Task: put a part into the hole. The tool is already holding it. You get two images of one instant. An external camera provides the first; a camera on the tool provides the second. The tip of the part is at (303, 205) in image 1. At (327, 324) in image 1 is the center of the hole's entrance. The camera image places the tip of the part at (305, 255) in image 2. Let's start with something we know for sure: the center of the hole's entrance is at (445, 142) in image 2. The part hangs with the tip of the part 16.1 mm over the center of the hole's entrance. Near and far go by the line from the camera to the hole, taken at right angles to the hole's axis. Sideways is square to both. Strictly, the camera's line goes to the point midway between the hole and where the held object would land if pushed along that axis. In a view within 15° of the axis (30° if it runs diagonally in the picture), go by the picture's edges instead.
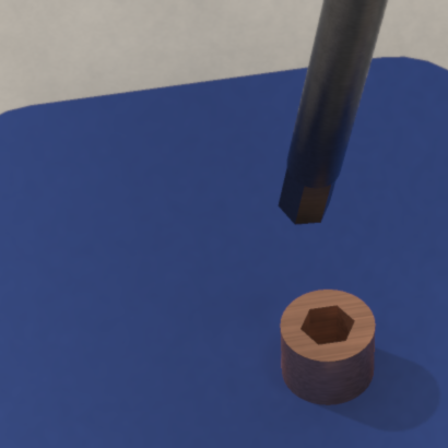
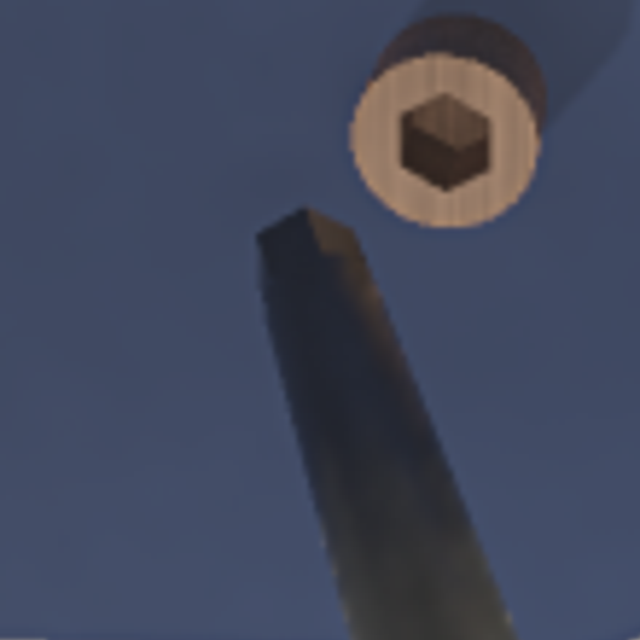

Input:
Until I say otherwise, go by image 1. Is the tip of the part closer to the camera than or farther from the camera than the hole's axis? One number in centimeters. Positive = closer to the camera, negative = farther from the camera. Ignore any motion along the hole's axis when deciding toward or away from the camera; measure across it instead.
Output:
-0.65
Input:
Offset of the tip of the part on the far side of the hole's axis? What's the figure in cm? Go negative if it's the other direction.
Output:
0.65
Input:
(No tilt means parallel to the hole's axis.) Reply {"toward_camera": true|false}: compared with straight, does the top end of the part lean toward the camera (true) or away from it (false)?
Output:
{"toward_camera": true}
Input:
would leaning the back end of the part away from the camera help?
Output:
yes
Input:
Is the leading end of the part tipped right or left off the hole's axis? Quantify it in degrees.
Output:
Left, 8°
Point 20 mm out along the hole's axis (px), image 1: (327, 220)
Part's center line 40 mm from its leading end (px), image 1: (350, 21)
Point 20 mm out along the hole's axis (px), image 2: (408, 258)
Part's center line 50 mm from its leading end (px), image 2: (417, 592)
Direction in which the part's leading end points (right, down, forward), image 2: [-0.32, -0.32, 0.89]
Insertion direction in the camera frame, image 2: [-0.06, -0.41, 0.91]
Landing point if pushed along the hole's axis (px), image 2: (343, 162)
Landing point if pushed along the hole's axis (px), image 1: (305, 288)
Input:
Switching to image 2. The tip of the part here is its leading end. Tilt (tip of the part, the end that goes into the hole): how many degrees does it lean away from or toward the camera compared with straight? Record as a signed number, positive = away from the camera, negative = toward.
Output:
10°
